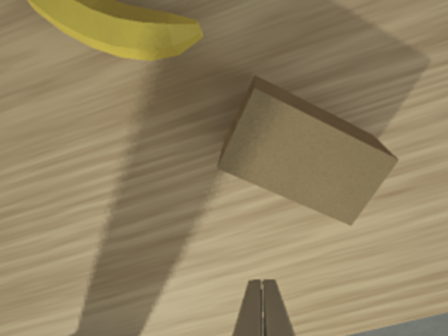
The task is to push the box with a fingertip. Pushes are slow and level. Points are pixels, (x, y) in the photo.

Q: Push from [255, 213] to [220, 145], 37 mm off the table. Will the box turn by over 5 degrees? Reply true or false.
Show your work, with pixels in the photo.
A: In the photo, it goes mostly up.
The center of mass is at [302, 149]. Projected to the push's height, it's at [303, 153].
The push's line passes left of the center of mass.
Pushing up, left of the center of mass, turns it clockwise.
Answer: true
